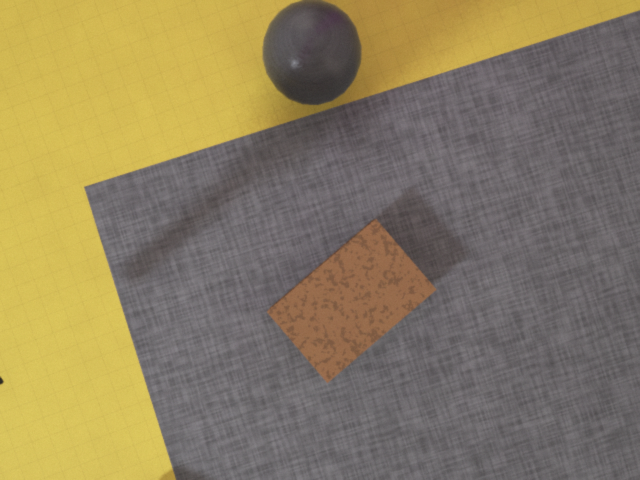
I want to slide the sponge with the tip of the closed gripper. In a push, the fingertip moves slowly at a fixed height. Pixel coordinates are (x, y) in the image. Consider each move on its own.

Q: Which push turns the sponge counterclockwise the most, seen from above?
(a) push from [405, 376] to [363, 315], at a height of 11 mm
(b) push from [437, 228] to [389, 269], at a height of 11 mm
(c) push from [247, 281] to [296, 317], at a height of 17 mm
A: (c)

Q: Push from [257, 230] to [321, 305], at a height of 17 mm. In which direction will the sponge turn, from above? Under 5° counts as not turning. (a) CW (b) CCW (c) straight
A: b

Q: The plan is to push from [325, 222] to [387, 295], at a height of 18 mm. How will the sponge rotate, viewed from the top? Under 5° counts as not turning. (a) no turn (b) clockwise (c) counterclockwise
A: b
